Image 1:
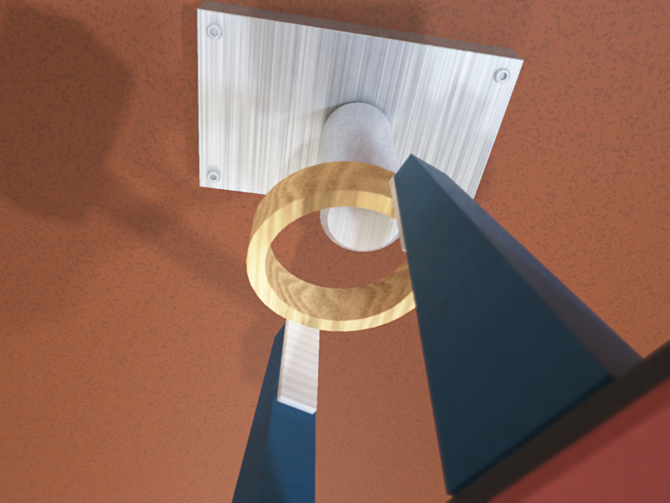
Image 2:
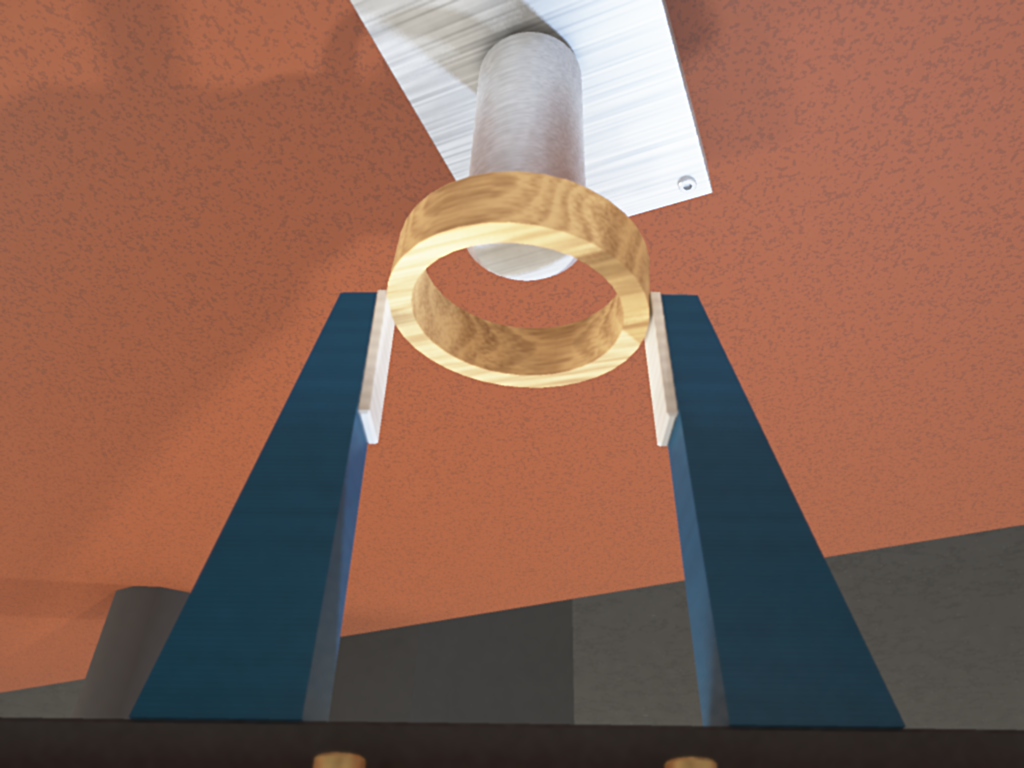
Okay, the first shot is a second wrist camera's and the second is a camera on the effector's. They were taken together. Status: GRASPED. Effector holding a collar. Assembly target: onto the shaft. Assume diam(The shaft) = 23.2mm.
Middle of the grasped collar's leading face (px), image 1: (342, 237)
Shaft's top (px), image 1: (365, 219)
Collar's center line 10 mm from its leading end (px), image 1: (343, 267)
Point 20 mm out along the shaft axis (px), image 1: (369, 268)
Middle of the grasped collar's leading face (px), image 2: (523, 266)
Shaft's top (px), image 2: (525, 243)
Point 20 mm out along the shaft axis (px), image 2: (522, 326)
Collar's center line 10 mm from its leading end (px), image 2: (517, 313)
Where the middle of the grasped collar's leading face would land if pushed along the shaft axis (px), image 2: (524, 214)
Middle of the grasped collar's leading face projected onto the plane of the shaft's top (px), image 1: (341, 208)
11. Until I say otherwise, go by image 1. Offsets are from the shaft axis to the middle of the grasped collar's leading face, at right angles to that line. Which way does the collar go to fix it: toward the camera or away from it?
Away from the camera, 4 mm.
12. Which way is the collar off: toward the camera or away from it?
Toward the camera, 4 mm.
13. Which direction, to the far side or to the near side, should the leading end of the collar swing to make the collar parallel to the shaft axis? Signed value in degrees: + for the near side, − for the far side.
-5
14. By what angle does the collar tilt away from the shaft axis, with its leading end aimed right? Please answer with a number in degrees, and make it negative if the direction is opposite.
0
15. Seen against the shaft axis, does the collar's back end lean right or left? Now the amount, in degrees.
0°
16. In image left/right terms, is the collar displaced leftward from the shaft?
Yes
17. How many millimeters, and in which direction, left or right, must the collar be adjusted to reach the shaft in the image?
6 mm, right
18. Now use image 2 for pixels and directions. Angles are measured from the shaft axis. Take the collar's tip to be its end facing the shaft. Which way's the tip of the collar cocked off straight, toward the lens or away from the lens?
Toward
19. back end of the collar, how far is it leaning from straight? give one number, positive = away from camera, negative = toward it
+4°
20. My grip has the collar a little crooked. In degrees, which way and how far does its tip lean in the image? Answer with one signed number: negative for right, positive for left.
-4°
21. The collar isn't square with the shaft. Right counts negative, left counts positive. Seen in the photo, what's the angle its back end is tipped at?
4°
